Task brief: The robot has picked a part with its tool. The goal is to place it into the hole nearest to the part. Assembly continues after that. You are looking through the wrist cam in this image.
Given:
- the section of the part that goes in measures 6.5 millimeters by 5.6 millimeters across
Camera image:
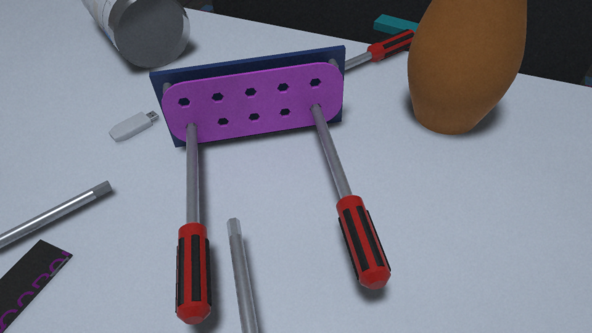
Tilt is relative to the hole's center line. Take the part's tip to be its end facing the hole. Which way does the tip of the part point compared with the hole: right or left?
Left
